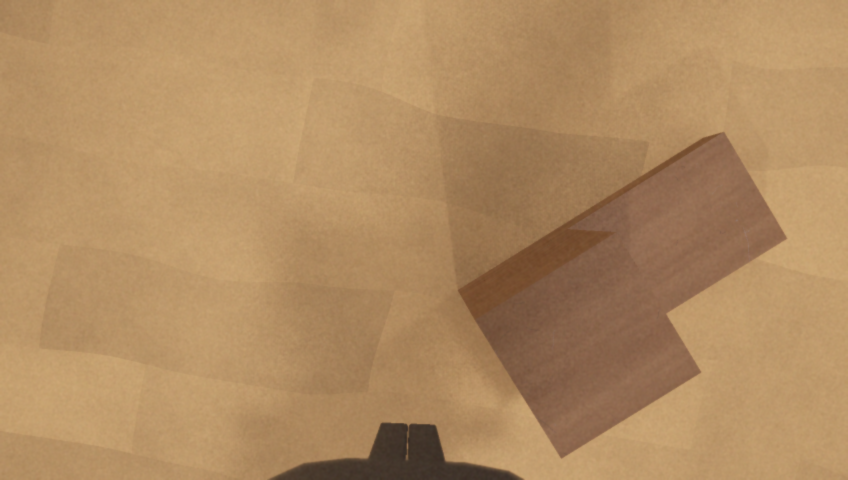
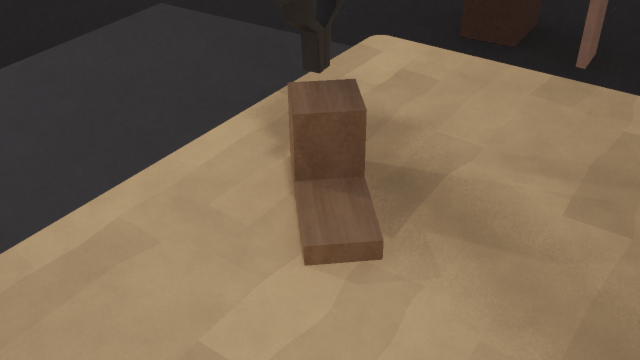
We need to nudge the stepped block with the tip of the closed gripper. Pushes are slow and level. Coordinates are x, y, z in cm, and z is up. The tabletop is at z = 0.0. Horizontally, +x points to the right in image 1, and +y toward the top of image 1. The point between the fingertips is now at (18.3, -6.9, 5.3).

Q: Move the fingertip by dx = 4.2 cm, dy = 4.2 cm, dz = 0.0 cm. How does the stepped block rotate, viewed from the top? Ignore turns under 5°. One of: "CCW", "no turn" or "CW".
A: CW

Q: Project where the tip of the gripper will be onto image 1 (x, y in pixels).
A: (563, 293)

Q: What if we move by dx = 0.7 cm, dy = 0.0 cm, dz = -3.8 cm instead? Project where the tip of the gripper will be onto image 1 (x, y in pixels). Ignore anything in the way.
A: (430, 401)

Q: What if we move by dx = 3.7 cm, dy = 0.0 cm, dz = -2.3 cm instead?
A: (525, 416)

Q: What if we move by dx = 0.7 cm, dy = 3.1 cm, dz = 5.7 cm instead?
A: (441, 410)

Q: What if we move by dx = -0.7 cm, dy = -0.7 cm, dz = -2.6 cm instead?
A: (386, 435)

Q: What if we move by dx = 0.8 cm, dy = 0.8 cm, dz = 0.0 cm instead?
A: (436, 419)

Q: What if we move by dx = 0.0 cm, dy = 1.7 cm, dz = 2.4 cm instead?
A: (405, 419)

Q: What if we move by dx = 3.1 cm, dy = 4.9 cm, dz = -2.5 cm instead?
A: (508, 260)

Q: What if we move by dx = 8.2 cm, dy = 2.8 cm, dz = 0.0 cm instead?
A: (709, 343)
